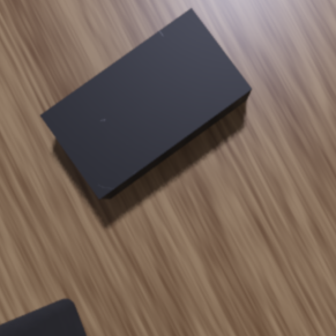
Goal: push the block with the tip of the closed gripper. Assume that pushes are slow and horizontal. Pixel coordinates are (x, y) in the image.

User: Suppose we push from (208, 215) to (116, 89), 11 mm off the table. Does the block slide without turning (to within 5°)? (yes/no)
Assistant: no

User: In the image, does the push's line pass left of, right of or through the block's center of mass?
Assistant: Left of it

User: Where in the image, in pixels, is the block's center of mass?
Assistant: (149, 107)

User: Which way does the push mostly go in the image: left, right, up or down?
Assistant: up
